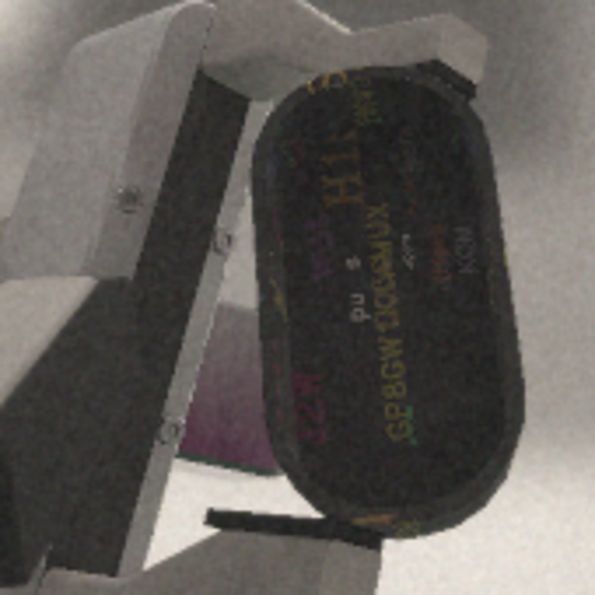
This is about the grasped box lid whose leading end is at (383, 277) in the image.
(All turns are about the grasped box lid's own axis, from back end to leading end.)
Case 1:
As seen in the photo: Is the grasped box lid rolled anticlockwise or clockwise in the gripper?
Anticlockwise
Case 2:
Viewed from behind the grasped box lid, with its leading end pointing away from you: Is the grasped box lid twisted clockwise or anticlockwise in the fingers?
Clockwise
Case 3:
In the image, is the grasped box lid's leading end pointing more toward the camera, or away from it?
Toward
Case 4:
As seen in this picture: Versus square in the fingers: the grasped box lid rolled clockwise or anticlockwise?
Anticlockwise
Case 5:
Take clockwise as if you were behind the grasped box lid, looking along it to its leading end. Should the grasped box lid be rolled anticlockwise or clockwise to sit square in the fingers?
Anticlockwise
